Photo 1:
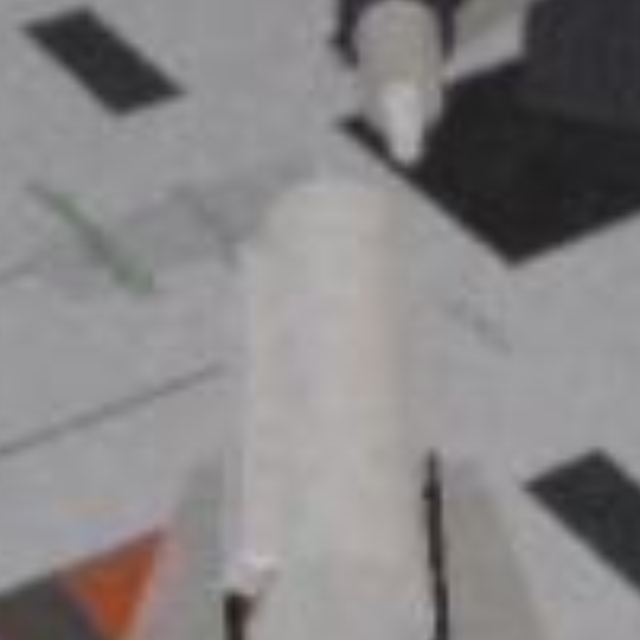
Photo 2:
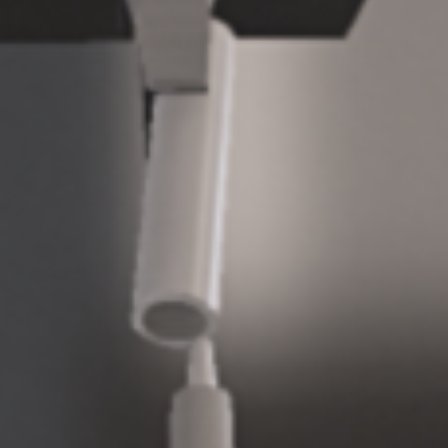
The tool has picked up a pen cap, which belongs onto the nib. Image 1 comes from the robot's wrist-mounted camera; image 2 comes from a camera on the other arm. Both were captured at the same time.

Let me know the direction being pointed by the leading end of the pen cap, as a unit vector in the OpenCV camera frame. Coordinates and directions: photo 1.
[0.00, -0.37, 0.93]
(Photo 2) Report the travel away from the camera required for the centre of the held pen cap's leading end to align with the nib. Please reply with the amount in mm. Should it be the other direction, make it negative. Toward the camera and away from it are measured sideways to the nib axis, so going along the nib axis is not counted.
-5.9
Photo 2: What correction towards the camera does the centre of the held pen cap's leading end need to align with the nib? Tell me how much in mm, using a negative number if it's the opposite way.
5.9
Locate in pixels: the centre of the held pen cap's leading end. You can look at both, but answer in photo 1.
(330, 237)
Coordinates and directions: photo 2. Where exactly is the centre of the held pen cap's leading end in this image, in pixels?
(174, 321)
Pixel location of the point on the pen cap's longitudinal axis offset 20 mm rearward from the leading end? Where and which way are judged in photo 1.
(336, 373)
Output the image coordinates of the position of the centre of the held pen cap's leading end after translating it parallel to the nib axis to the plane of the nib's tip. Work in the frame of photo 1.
(329, 185)
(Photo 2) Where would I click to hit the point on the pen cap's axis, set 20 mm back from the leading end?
(185, 197)
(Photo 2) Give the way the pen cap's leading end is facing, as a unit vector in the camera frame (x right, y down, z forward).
[-0.06, 0.75, -0.66]
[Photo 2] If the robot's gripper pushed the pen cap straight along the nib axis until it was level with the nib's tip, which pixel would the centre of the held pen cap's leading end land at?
(173, 374)
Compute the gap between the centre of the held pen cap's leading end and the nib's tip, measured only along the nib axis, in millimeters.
7.8
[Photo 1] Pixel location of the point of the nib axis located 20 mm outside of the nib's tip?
(416, 287)
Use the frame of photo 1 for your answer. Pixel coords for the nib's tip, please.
(406, 150)
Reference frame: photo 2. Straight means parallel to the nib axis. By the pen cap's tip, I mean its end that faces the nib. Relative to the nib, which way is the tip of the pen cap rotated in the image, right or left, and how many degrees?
Left, 3 degrees
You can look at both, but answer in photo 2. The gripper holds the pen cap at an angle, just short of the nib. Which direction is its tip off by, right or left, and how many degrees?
Left, 3 degrees
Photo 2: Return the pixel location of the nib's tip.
(201, 343)
